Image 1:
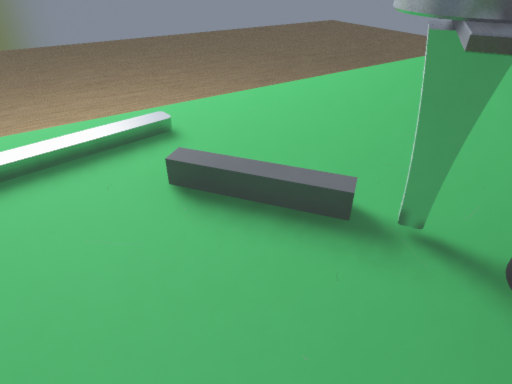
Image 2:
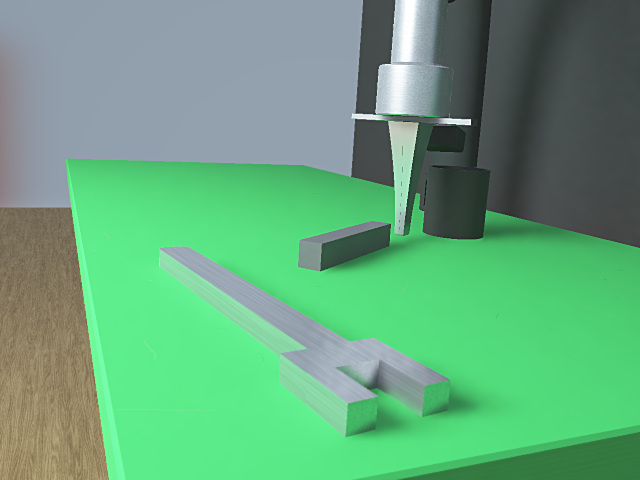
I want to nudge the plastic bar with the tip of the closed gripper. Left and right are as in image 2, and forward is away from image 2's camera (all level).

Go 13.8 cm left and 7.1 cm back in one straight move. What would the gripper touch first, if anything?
The plastic bar
